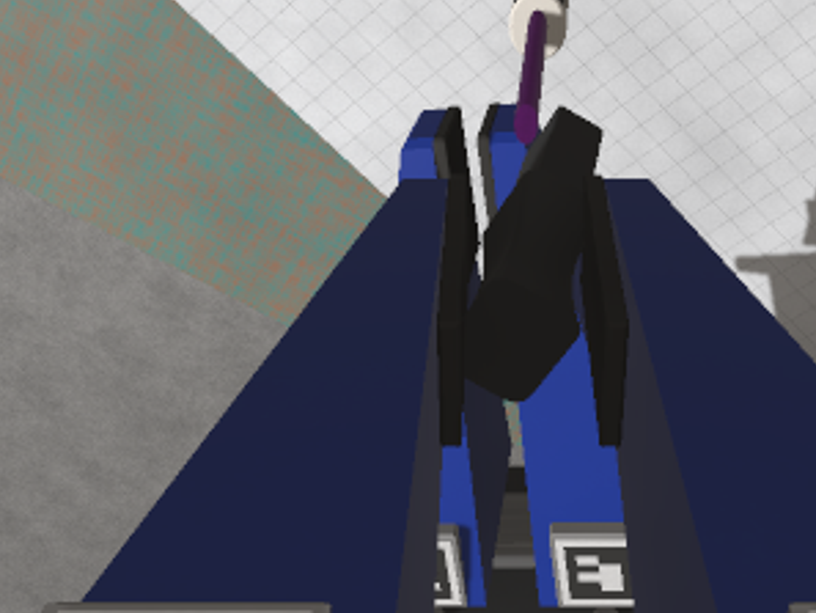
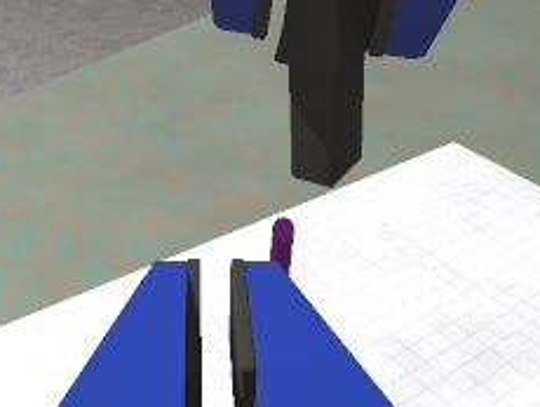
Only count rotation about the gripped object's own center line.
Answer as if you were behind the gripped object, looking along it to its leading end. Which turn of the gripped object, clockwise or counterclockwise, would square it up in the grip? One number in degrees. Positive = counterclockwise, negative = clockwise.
28

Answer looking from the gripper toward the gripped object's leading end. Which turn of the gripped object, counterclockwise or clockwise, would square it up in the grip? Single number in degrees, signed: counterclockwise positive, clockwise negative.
28

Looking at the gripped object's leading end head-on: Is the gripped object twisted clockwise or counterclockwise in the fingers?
Counterclockwise
